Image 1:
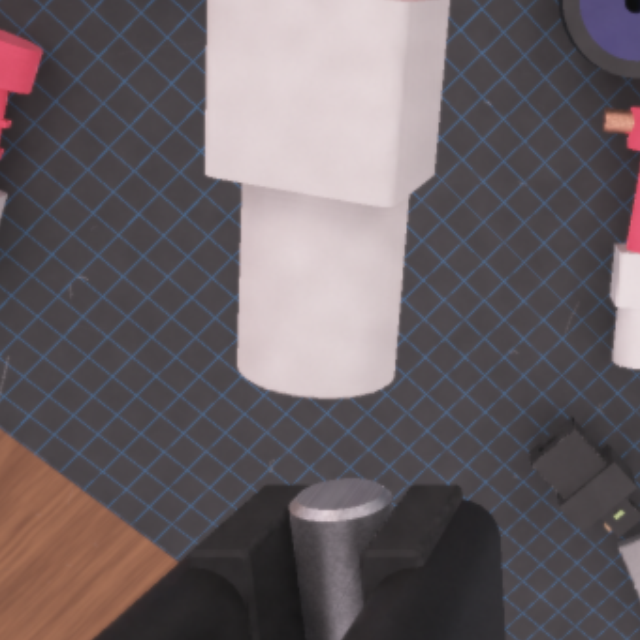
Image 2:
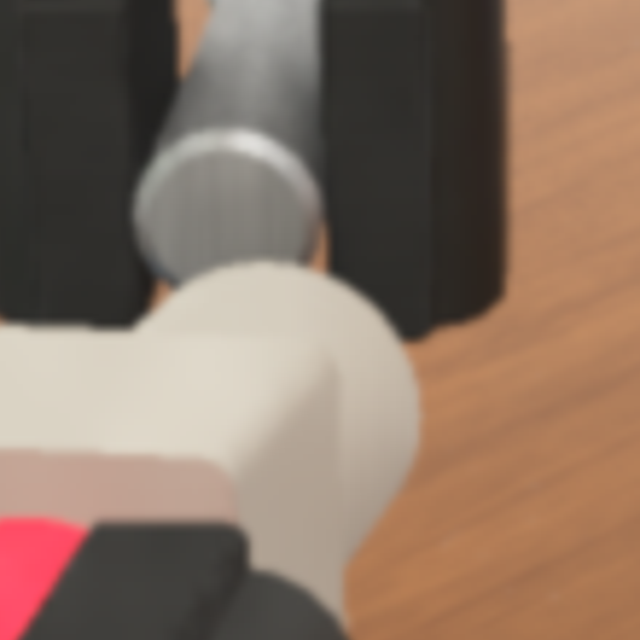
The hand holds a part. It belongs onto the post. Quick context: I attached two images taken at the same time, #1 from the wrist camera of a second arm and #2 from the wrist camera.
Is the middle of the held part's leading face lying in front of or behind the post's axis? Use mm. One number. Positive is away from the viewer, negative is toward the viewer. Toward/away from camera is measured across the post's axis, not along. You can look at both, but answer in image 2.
5.4
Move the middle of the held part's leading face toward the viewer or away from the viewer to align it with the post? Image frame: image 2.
Toward
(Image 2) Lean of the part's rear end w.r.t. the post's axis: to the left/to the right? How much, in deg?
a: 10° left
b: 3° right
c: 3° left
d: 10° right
a
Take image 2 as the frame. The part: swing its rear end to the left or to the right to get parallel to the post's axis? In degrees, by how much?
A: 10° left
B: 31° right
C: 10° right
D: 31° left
C
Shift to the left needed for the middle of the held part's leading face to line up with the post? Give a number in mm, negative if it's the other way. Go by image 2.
4.8
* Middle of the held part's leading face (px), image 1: (317, 370)
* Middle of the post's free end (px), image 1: (340, 493)
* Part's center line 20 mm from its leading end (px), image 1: (327, 180)
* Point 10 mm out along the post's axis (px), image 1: (329, 400)
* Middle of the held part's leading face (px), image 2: (274, 406)
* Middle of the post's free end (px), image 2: (227, 224)
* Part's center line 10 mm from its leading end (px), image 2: (222, 465)
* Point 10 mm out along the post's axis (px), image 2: (210, 280)
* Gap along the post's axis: 11.1 mm
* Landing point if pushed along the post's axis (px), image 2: (289, 338)
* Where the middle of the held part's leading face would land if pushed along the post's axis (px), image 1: (328, 470)
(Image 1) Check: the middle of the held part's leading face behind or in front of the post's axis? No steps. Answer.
Behind
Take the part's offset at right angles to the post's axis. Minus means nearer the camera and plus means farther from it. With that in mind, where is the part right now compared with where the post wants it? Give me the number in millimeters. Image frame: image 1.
+7.2 mm
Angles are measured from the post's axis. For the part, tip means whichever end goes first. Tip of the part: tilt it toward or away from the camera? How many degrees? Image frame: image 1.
Toward, 6°
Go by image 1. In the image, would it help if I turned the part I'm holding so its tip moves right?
Yes
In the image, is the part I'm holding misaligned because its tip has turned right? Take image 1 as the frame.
No
